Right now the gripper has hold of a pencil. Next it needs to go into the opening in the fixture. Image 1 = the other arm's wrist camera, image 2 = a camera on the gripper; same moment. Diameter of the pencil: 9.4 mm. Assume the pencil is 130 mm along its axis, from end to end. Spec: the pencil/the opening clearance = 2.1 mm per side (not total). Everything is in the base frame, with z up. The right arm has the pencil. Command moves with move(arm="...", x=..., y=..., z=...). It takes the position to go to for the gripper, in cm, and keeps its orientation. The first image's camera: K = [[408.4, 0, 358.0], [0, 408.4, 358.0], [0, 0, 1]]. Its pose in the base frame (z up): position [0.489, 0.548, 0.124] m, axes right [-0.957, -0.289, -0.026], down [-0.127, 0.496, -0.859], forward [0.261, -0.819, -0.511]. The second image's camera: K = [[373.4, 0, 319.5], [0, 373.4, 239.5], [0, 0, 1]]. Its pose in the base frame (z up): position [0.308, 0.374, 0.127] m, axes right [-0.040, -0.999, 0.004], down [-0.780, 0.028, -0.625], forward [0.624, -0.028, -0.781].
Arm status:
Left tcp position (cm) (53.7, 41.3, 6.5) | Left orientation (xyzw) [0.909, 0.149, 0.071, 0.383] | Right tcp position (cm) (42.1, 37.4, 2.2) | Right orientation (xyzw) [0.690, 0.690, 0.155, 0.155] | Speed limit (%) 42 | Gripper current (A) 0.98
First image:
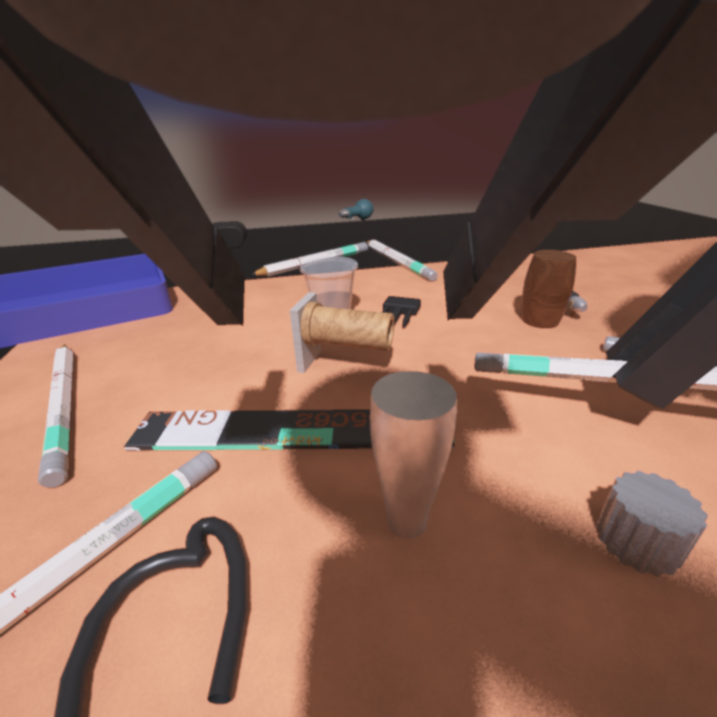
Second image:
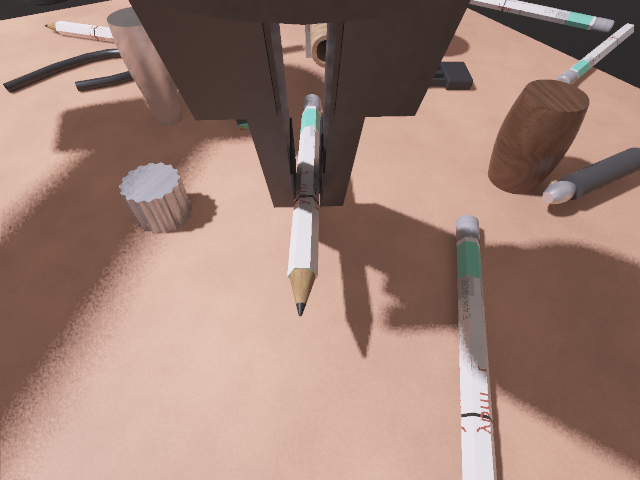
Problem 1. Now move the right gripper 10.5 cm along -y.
move(arm="right", x=42.1, y=26.9, z=2.2)
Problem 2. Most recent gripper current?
0.98 A
